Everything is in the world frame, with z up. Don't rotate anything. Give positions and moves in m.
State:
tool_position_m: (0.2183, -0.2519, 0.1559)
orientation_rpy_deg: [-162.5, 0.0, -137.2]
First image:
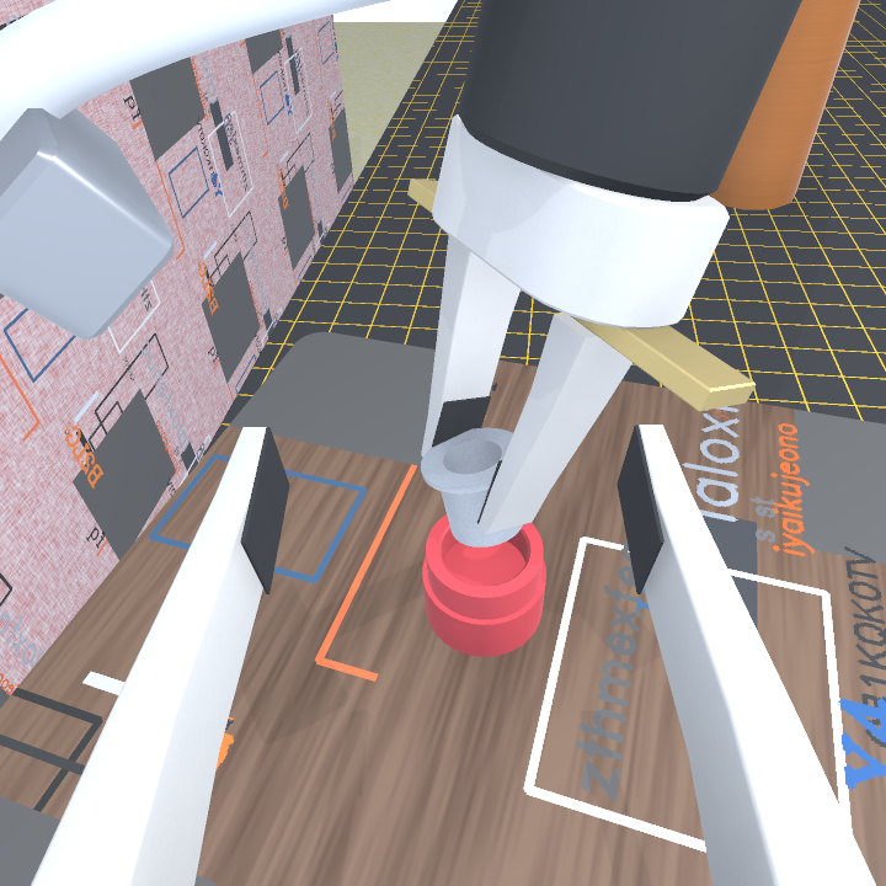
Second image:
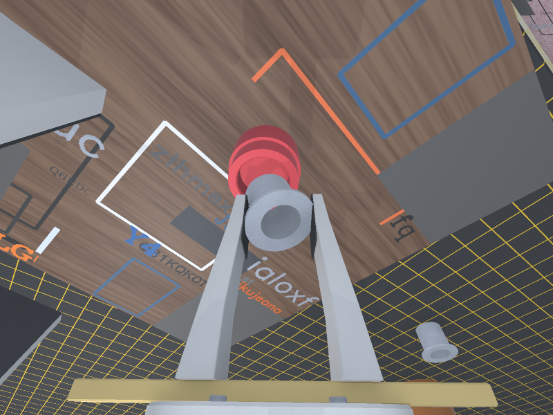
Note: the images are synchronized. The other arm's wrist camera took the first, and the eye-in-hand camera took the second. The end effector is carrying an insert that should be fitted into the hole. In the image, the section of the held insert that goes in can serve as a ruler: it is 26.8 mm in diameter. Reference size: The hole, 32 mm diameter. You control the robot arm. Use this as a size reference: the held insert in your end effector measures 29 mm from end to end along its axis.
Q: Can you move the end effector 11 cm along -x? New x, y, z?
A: (0.1083, -0.2519, 0.1559)
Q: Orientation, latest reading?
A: [-162.5, 0.0, -137.2]
